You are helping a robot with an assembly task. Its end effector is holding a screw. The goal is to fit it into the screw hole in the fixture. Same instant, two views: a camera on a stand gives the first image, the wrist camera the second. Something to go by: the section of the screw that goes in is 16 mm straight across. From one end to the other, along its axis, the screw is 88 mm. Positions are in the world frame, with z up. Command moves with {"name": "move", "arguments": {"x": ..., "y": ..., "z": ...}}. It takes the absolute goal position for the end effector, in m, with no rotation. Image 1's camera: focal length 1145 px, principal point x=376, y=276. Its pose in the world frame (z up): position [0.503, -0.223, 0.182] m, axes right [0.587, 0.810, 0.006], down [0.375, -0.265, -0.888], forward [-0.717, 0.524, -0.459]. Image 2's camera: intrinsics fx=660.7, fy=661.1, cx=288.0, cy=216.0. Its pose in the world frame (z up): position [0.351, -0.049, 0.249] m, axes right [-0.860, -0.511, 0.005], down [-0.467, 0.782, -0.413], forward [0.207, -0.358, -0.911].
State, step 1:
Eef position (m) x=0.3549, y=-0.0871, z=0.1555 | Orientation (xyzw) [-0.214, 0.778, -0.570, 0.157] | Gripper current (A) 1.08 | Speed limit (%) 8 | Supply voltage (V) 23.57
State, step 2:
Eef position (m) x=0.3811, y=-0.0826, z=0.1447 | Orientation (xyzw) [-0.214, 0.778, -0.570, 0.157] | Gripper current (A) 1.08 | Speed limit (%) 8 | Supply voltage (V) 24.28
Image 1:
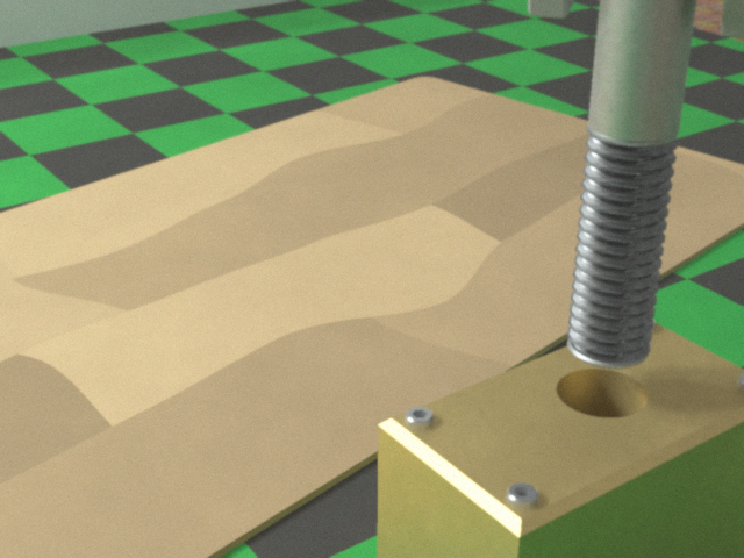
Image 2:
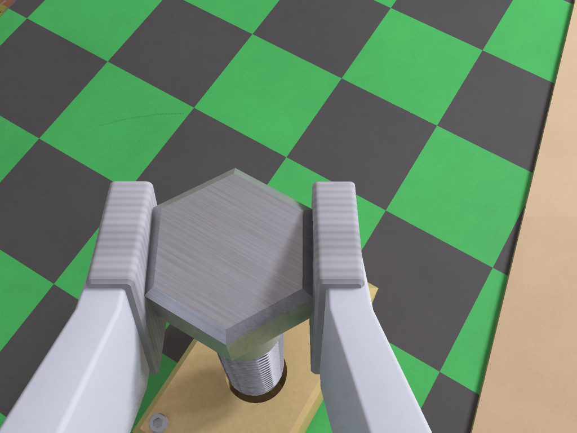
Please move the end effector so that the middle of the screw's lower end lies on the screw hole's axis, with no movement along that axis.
{"name": "move", "arguments": {"x": 0.3814, "y": -0.0832, "z": 0.1447}}
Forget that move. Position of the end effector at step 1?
x=0.3549, y=-0.0871, z=0.1555
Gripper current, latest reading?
1.08 A
